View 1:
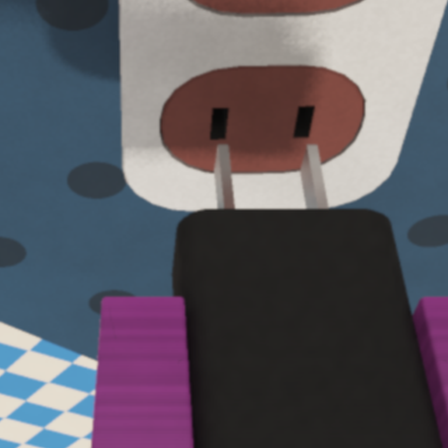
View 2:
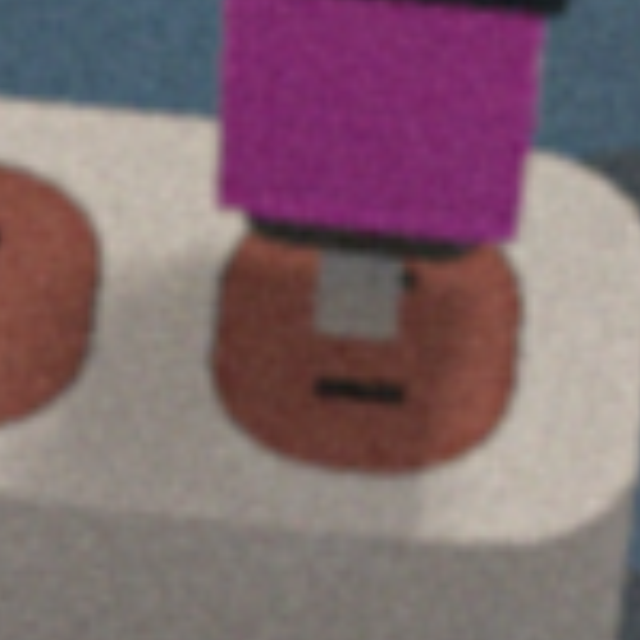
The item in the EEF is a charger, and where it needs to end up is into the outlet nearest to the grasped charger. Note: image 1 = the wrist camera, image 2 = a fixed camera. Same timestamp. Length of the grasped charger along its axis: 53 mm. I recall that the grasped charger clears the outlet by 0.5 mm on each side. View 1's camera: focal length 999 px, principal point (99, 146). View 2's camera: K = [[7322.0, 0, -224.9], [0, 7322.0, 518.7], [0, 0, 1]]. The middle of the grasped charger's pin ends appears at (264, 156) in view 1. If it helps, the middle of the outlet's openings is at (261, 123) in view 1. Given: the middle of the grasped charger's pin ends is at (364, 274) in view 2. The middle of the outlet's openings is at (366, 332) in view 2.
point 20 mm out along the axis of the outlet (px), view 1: (276, 232)
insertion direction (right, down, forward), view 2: [0.00, 0.66, 0.75]
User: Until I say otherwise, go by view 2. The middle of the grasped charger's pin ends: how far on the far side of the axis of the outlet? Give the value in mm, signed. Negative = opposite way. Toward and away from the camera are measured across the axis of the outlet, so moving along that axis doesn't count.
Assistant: -0.3
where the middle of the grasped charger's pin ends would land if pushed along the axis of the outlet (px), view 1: (259, 120)
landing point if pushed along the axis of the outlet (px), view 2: (358, 335)
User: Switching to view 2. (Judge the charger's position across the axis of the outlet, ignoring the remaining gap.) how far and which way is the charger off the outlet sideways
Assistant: 0.6 mm left
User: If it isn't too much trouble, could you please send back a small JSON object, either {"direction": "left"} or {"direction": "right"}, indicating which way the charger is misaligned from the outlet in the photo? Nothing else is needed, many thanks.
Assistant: {"direction": "left"}
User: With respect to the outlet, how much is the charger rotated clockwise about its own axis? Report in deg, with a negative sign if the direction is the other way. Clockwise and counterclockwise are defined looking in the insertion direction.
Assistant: 2
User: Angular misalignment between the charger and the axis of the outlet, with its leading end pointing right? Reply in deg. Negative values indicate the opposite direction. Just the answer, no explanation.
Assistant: 0
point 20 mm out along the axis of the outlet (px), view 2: (382, 157)
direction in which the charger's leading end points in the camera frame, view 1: [0.00, -0.77, 0.64]
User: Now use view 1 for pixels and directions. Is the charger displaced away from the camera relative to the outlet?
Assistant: No
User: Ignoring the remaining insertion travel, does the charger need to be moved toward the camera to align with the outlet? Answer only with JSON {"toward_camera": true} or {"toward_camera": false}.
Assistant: {"toward_camera": false}
